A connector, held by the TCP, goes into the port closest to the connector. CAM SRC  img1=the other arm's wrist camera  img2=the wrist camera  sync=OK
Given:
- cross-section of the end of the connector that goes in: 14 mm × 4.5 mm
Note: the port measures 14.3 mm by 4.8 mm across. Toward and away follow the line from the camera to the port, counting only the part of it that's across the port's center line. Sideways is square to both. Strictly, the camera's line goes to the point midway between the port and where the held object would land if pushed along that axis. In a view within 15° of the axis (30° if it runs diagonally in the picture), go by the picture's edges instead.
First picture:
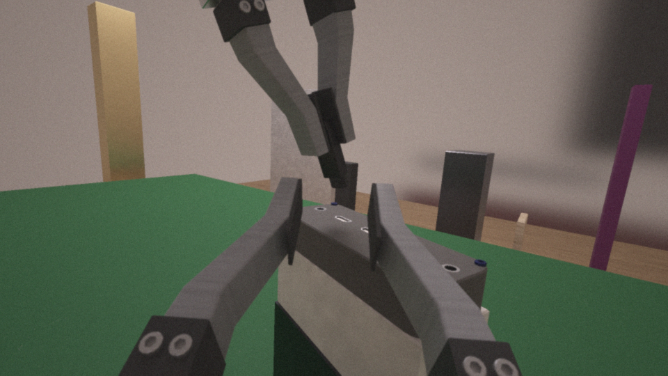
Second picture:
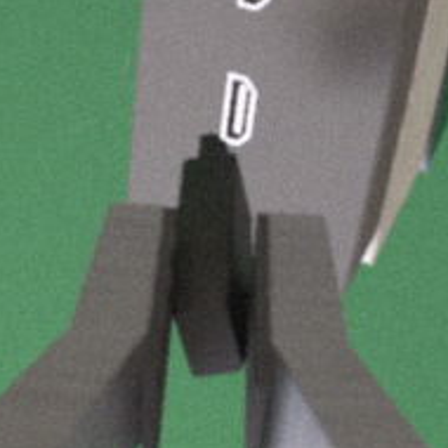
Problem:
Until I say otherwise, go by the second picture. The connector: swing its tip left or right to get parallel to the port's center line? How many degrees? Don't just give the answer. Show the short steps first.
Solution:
Tip at [220, 164]
30 mm back along its center line: [213, 265]
If it were straight, that would be at [149, 243]
The difference has a component of 62.1 px right
At about 6.2 px/mm, that's 62.1 / 6.2 = 10.0 mm
Its tail end leans asin(10.0 / 30) = 19° that way, so its tip points left
Answer: 19 deg right
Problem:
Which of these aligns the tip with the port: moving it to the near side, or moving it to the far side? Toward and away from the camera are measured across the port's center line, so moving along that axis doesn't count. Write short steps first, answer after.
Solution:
The second picture: tip at [220, 164], port at [238, 110]
The first picture: tip at [339, 187], port at [342, 218]
Let g be the gap along the axis, d the offset away from the second picture's camera, and s the offset to the right in the second picture
s ≈ 4.4 mm
In the second picture it looks 9.5 mm out along the axis: 0.53 g + 0.85 d - 0.02 s = 9.5
In the first picture it looks 22.9 mm out along the axis: 0.96 g + 0.29 d - 0.04 s = 22.9
Solving: g = 25.4 mm, d = -4.6 mm
Answer: far side
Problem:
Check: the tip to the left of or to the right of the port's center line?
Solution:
right
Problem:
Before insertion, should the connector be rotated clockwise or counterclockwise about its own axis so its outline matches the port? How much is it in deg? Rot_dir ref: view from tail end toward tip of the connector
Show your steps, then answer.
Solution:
Across its tip, its midline runs from [208, 166] to [231, 162]
Matched to the port, that would run from [207, 162] to [232, 165]
So it's rolled about 18° counterclockwise
Answer: 18 deg clockwise
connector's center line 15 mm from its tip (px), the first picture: [333, 167]
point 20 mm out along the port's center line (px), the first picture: [344, 193]
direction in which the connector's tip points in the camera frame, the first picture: [0.27, 0.90, 0.34]
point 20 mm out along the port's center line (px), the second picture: [201, 150]
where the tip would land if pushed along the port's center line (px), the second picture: [266, 112]
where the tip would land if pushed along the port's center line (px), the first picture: [337, 220]
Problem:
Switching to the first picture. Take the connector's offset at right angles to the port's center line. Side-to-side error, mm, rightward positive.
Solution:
-3.9 mm
